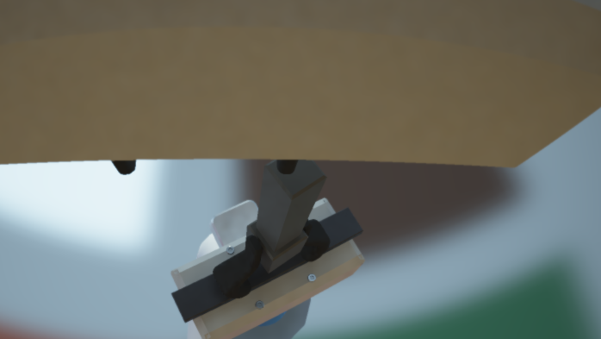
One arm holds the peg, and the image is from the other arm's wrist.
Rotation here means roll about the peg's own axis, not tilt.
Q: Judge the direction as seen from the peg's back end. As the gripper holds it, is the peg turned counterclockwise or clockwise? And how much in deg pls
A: Clockwise, 7°
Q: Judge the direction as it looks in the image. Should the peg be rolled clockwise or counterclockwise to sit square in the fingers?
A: Clockwise
